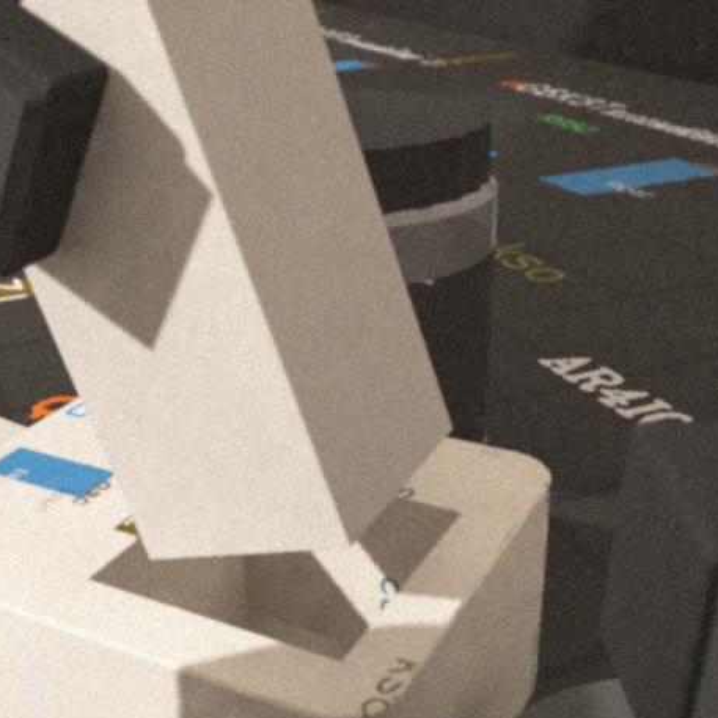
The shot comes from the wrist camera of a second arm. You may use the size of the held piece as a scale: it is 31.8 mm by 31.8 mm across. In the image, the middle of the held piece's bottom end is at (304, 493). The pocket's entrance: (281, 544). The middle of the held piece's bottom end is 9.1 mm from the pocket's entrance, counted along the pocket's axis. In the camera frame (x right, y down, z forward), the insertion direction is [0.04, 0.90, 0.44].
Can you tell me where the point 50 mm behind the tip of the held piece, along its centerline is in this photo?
(168, 136)
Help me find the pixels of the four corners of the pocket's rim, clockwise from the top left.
(87, 579), (238, 457), (462, 512), (341, 662)
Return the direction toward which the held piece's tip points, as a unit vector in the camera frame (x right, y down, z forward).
[0.34, 0.89, 0.29]
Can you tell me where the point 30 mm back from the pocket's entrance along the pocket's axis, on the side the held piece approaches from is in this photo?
(273, 346)
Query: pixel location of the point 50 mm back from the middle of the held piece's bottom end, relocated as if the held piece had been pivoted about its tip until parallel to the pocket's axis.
(292, 118)
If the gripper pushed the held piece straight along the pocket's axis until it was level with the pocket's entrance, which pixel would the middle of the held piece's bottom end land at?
(306, 550)
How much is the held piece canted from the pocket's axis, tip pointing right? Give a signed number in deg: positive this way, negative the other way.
18
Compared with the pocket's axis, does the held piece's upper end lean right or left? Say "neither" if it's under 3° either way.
Left
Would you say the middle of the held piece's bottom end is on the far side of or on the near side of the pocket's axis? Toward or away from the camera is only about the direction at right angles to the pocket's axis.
Near side
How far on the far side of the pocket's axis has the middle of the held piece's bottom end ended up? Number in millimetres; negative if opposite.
-1.7
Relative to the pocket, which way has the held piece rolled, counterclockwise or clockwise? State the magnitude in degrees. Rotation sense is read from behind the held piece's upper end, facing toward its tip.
0°
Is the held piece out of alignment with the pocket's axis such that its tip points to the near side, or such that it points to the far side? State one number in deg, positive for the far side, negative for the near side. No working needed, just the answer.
-8
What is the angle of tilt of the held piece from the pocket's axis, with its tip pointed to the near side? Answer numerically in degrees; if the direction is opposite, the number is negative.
8
